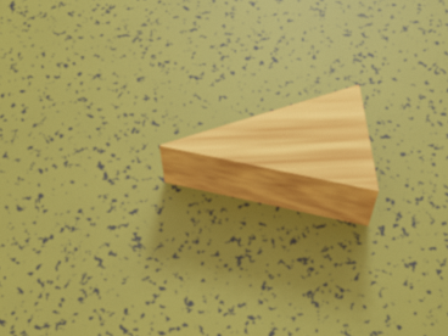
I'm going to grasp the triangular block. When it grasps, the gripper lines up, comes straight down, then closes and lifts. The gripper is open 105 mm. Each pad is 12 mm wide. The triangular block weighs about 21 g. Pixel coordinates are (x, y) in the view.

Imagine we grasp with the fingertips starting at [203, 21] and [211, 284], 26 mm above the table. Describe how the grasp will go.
A finger catches its edge, and pushes it aside.
